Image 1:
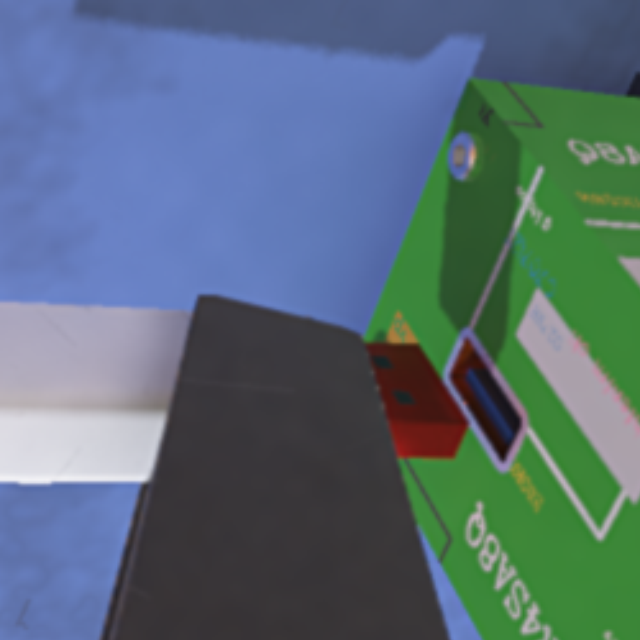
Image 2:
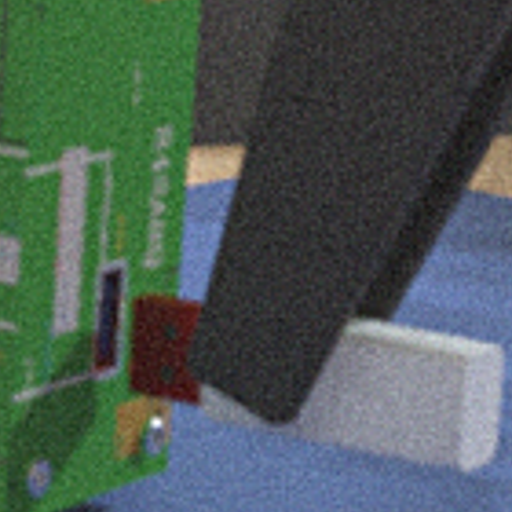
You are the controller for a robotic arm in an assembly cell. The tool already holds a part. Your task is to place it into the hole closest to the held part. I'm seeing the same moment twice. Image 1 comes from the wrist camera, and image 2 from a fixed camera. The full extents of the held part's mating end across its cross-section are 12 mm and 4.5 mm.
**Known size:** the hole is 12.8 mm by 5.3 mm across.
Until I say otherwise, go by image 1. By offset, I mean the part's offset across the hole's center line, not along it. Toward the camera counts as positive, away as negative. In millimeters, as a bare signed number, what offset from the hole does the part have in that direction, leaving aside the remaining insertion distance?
-3.5
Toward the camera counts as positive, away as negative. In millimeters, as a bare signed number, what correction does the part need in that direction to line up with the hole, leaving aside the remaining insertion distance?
3.5
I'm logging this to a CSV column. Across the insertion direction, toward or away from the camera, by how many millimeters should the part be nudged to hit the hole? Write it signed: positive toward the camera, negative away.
3.5
